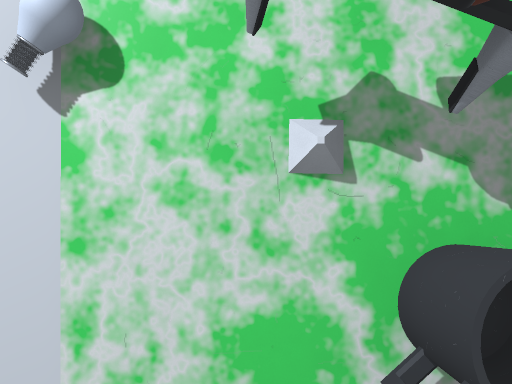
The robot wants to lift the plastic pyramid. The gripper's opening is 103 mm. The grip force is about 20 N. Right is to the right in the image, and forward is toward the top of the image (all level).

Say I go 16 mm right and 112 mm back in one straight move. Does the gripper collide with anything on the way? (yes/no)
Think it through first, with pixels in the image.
Path of the gripper's tip: [352, 68] to [388, 293]
Height above the table: 42 mm to 42 mm
After 67 mm, a finger hits the mug at [480, 250].
Answer: yes
